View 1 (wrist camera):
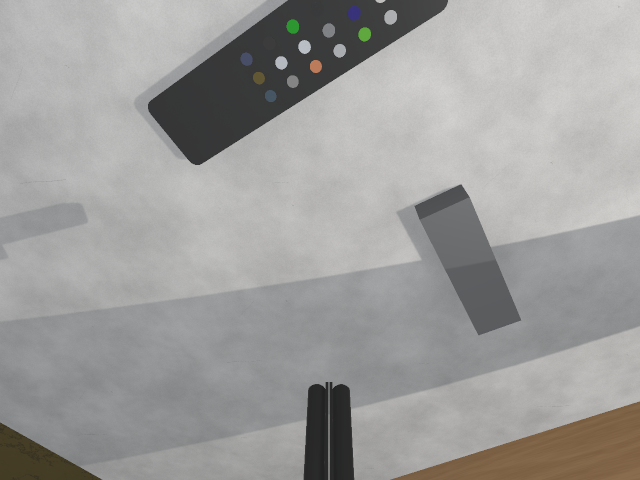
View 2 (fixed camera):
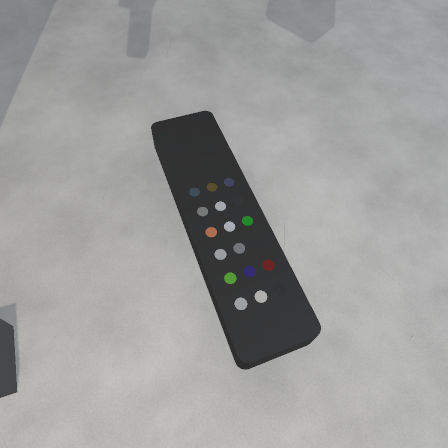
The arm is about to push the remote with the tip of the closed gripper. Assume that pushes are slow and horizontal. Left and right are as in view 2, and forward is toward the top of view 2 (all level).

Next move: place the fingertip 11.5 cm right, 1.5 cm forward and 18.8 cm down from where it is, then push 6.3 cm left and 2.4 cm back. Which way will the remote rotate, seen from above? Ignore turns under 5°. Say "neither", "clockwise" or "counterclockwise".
clockwise
